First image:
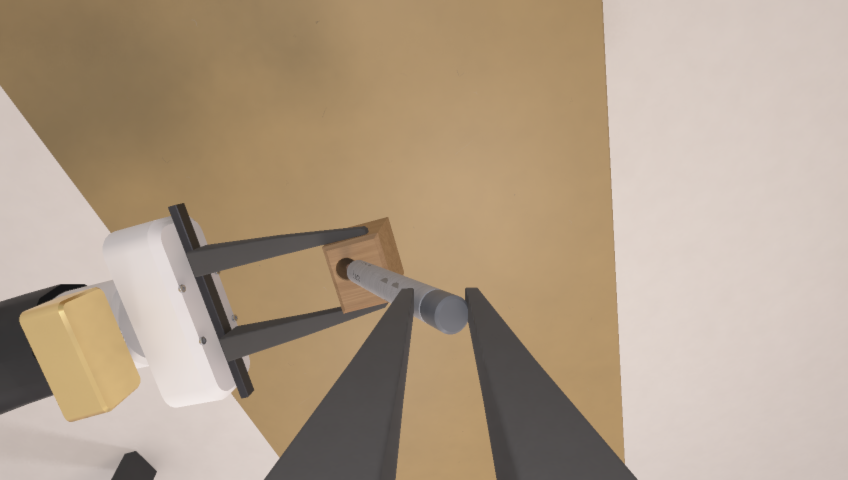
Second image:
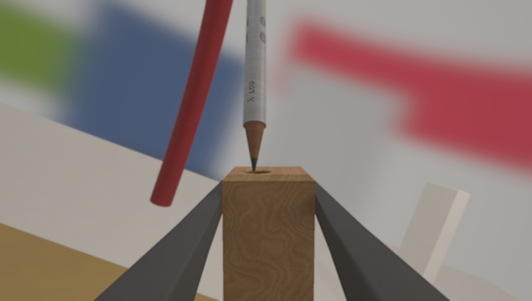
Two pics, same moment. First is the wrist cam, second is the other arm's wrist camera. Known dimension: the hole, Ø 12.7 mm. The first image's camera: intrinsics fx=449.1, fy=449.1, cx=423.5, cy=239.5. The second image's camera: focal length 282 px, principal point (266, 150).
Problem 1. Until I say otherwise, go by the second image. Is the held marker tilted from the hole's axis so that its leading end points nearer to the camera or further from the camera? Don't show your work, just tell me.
nearer

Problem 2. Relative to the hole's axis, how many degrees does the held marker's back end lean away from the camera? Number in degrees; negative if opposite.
+26

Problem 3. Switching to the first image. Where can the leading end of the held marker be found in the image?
(346, 266)

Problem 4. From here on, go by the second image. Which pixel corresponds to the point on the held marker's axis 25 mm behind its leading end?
(254, 124)

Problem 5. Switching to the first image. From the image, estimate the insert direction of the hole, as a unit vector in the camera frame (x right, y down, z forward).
[0.02, -0.20, 0.98]

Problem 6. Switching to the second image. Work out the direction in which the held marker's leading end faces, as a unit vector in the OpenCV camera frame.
[0.00, 0.92, -0.38]

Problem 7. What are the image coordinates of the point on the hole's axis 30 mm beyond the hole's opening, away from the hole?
(257, 107)

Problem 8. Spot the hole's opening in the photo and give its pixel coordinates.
(257, 171)

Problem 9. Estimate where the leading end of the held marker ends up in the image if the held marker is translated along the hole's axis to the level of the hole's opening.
(253, 171)

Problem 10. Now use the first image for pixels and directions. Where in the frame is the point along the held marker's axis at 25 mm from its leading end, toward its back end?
(359, 271)

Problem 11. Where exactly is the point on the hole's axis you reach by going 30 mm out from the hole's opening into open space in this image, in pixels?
(335, 284)

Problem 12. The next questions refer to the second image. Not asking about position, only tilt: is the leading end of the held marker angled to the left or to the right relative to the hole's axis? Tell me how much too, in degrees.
1° left

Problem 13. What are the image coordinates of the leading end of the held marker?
(253, 170)

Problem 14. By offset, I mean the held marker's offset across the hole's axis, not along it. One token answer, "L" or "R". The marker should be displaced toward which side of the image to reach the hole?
R

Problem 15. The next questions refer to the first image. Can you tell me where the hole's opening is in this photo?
(346, 268)

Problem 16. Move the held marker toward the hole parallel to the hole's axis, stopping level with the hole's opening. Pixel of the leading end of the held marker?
(346, 265)

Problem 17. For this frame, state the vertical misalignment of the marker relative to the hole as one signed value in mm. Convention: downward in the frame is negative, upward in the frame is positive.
+1.8 mm

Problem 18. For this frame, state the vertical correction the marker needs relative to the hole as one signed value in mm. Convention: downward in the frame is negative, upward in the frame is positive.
-1.8 mm
